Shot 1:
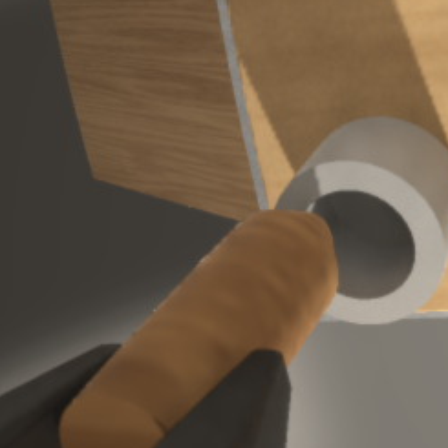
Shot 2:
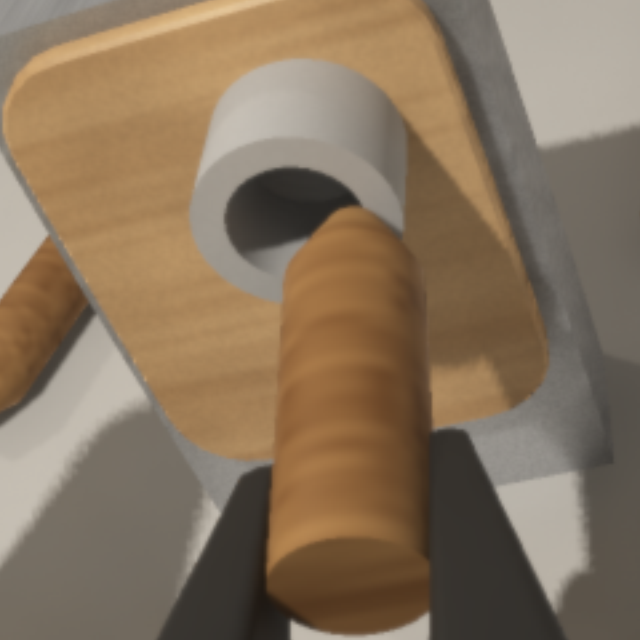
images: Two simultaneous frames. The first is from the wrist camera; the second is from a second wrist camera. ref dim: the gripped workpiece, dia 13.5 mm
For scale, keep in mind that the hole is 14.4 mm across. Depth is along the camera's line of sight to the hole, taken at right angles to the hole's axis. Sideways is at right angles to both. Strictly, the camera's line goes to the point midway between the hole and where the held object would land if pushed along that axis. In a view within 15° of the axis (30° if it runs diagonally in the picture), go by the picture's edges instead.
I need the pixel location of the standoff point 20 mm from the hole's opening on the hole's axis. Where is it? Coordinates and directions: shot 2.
(275, 366)
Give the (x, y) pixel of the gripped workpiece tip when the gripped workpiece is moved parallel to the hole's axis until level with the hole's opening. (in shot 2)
(354, 227)
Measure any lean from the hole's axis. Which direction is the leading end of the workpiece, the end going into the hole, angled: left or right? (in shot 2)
left
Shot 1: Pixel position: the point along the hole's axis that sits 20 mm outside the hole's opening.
(302, 342)
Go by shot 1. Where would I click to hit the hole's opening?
(355, 246)
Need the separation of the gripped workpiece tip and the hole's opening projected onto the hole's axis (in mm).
0 mm
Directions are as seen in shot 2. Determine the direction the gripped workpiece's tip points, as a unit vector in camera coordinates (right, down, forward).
[0.00, -0.62, 0.78]
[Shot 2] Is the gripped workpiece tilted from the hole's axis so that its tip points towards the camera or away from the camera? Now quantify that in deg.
towards, 1.0 degrees
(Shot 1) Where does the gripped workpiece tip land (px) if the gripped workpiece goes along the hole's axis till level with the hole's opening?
(308, 233)
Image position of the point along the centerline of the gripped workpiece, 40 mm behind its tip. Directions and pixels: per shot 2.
(353, 559)
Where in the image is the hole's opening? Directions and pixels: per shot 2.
(295, 225)
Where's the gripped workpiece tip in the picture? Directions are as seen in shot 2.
(354, 229)
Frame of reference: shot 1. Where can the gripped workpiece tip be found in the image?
(308, 234)
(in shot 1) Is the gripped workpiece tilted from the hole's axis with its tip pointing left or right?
right
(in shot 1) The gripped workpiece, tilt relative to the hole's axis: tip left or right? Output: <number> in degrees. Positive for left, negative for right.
-3.4
